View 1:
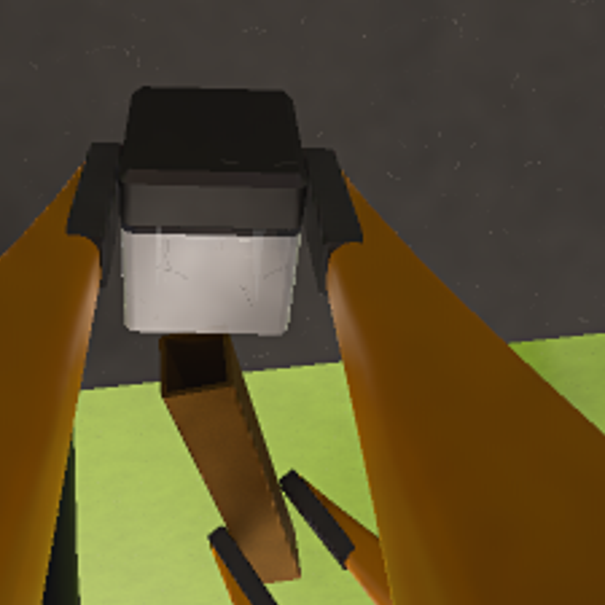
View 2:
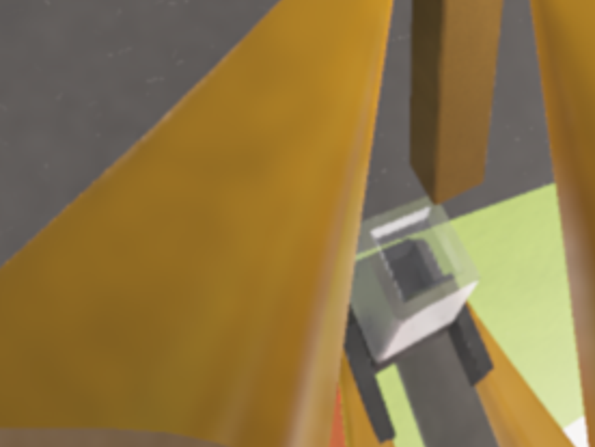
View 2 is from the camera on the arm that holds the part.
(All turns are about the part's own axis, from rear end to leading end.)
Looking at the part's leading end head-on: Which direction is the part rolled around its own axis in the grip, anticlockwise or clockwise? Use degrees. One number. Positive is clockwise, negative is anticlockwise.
29.6

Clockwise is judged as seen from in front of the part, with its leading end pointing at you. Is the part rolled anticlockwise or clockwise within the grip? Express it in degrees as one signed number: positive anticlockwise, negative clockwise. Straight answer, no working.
-29.6

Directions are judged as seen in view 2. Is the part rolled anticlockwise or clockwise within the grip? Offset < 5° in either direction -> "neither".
anticlockwise
